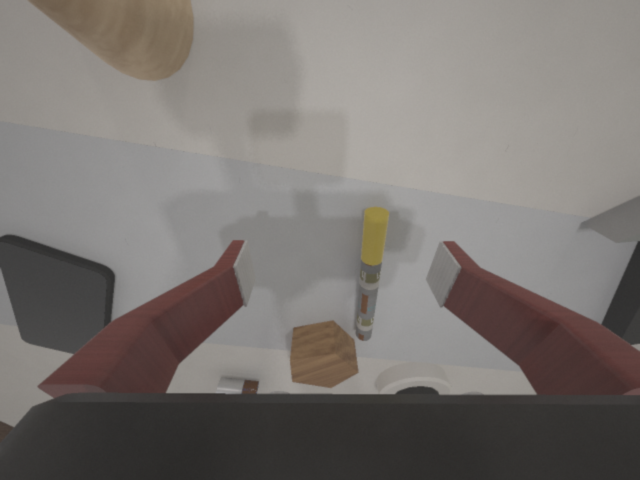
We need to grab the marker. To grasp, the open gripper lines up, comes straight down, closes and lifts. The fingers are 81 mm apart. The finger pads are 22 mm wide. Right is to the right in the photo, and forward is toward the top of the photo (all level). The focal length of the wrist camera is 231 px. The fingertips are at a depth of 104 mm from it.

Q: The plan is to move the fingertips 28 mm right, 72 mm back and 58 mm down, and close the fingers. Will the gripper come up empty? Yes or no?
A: No

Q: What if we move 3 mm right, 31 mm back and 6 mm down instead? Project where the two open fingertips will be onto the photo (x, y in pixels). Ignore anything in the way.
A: (269, 296) and (416, 297)

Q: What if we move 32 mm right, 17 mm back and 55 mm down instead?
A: (322, 227) and (440, 227)
